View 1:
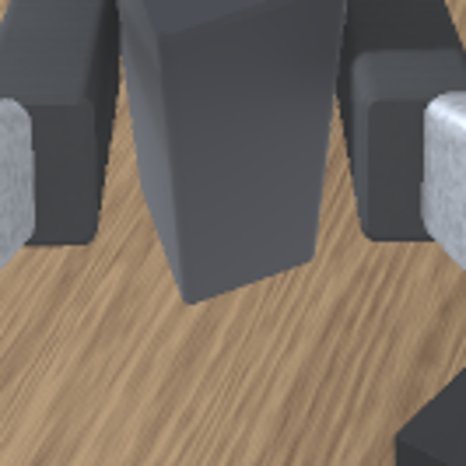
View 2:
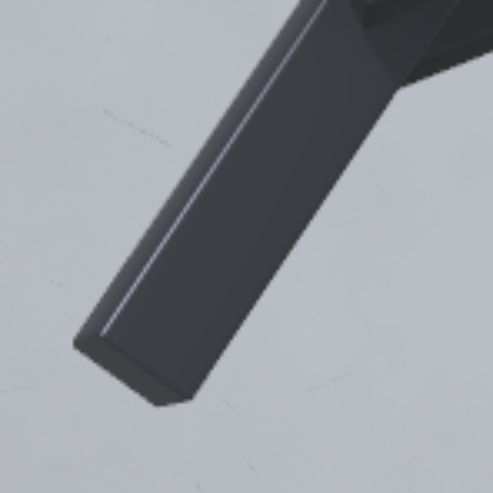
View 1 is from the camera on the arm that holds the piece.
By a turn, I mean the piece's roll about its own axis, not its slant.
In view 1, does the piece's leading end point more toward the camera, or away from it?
away

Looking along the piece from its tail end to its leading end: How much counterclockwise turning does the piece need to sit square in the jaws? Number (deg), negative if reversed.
-20

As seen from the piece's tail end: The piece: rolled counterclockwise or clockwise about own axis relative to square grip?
counterclockwise
